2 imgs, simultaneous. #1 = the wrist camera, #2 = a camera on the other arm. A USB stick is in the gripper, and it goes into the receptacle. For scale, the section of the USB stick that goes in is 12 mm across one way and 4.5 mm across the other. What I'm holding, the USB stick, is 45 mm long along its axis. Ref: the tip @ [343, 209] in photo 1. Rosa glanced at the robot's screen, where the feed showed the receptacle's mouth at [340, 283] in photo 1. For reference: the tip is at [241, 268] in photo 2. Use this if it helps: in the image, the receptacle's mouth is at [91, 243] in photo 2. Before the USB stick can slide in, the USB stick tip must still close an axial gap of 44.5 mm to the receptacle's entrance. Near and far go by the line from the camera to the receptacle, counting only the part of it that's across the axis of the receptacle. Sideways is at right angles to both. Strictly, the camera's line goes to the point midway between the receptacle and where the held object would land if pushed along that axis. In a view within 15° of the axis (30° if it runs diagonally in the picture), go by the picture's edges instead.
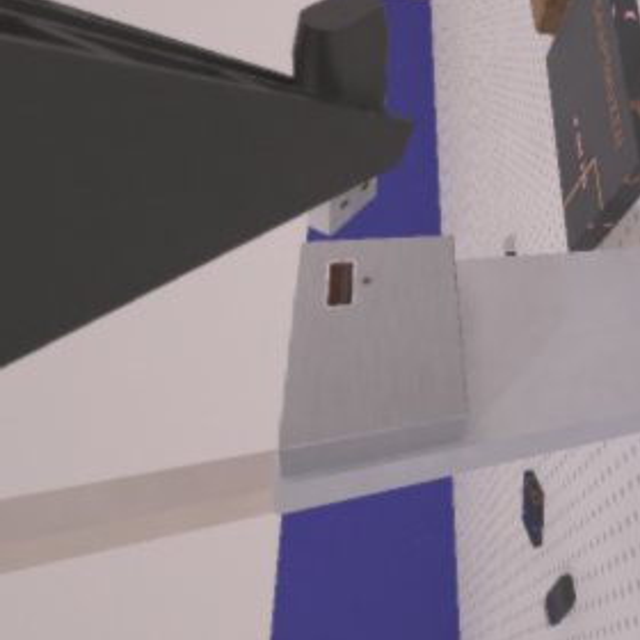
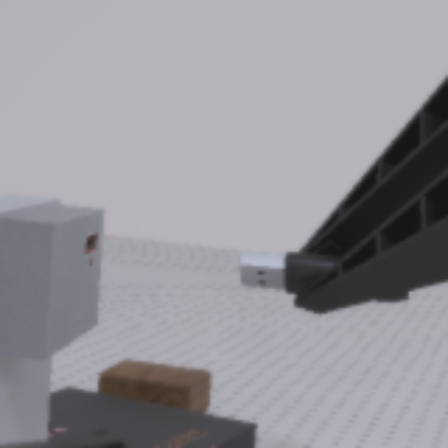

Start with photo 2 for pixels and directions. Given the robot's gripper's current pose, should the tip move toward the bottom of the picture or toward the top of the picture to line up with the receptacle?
Up
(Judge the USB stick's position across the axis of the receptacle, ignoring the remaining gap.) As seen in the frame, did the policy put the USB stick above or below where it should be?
Below
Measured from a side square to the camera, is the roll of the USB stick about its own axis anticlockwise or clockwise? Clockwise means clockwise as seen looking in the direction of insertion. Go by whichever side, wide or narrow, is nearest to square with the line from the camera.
Clockwise
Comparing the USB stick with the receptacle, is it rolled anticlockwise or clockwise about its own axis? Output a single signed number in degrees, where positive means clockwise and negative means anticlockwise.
+36
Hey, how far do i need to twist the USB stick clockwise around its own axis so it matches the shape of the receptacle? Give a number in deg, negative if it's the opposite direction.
-36
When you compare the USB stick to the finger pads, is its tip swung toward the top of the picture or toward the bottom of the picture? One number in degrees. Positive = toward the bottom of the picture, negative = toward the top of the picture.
-4
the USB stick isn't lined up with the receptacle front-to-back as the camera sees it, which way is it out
forward, toward the camera
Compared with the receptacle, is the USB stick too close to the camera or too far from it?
Too close
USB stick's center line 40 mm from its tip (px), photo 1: [343, 35]
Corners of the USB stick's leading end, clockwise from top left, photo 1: [307, 226], [355, 185], [376, 194], [330, 236]
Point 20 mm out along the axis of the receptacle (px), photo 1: [341, 230]
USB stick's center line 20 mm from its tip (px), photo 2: [316, 275]
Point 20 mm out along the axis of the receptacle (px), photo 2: [161, 250]
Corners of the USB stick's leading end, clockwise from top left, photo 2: [241, 249], [244, 271], [241, 286], [238, 264]
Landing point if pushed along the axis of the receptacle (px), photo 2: [77, 252]
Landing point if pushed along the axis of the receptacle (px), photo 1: [341, 338]
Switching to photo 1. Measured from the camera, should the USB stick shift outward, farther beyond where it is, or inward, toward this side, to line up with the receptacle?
Outward
